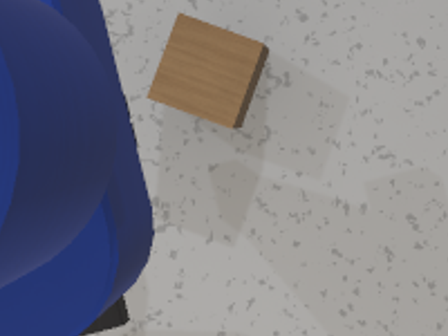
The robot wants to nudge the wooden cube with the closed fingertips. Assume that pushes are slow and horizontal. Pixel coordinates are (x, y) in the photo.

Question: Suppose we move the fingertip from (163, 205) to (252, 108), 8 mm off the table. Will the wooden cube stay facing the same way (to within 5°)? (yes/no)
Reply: no
